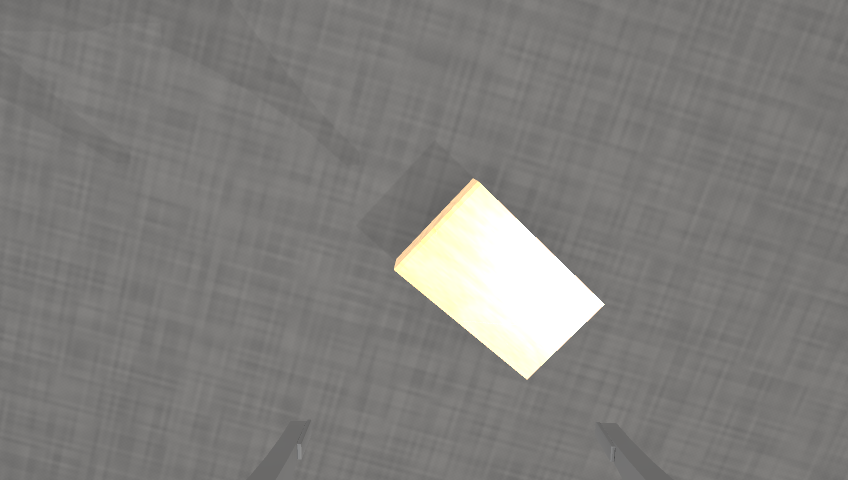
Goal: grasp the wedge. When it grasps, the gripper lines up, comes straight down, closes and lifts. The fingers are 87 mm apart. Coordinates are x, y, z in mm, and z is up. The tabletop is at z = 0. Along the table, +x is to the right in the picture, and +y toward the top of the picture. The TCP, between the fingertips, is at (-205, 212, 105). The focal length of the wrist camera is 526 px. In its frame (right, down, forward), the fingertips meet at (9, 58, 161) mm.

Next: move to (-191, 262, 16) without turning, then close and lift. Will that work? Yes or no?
No
